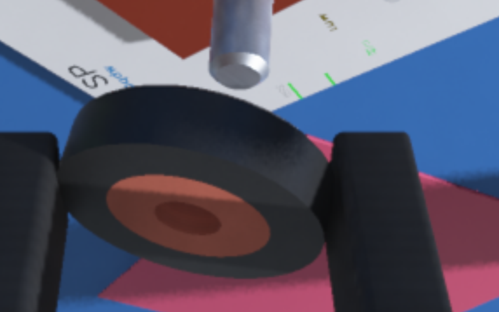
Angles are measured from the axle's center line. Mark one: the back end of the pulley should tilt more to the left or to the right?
right

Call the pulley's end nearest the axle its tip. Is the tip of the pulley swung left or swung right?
It's swung right.

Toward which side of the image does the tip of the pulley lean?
Right

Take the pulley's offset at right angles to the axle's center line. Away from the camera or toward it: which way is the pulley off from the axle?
away

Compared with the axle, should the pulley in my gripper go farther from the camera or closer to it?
It should go closer to the camera.

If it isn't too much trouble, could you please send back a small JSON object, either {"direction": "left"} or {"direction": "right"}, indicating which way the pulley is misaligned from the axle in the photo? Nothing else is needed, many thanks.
{"direction": "left"}

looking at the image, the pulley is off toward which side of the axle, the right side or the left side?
the left side

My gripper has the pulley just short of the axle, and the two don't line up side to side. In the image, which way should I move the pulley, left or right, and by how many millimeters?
Right, 4.5 mm
